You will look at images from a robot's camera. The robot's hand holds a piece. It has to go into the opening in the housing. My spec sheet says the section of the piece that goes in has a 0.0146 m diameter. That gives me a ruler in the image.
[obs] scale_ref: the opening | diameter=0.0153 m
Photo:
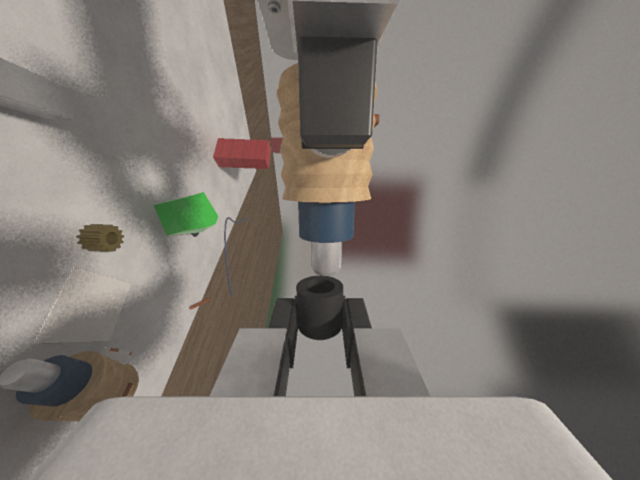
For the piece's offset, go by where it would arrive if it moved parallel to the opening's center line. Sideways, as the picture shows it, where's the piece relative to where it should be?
Too far right
